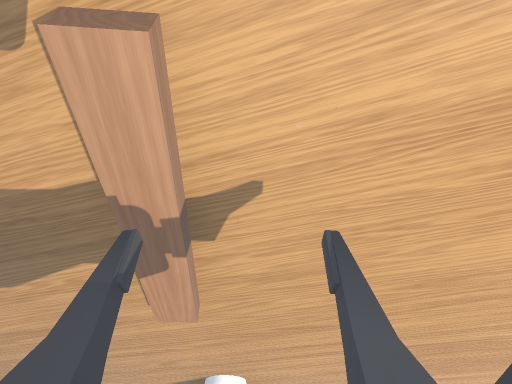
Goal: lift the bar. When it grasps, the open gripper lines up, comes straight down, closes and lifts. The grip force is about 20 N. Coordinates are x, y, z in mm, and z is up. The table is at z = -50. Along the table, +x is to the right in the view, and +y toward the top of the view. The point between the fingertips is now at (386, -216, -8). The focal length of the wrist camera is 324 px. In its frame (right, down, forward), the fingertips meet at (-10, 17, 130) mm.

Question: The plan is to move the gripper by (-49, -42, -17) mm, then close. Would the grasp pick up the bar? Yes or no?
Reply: No

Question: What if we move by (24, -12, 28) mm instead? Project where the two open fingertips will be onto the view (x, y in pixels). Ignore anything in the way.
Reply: (195, 315) and (393, 315)

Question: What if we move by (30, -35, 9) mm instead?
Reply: (219, 295) and (378, 296)

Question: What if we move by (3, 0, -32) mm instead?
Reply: (163, 178) and (319, 179)

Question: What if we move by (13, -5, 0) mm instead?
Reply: (175, 241) and (353, 242)

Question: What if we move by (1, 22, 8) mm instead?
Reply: (121, 214) and (339, 215)
